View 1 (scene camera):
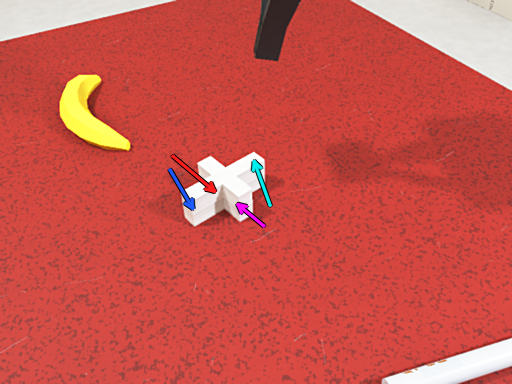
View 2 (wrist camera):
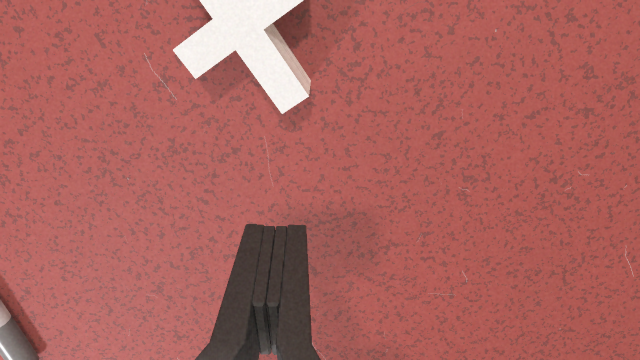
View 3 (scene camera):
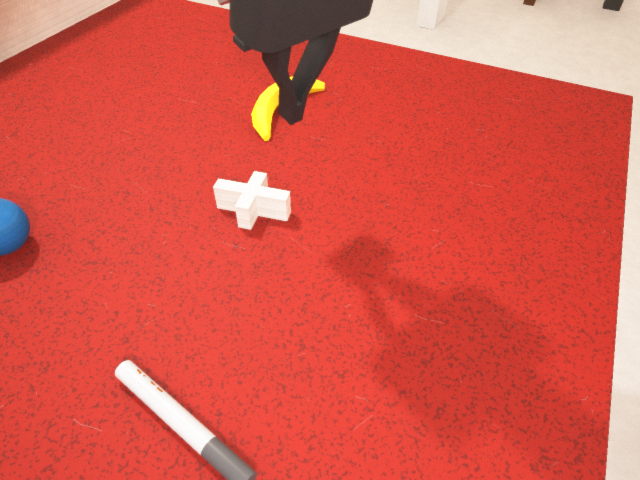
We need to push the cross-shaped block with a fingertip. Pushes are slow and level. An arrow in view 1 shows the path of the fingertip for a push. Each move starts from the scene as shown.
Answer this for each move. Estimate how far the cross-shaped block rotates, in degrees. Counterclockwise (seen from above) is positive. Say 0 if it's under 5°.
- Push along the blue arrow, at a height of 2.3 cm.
31
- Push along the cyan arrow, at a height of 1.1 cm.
28
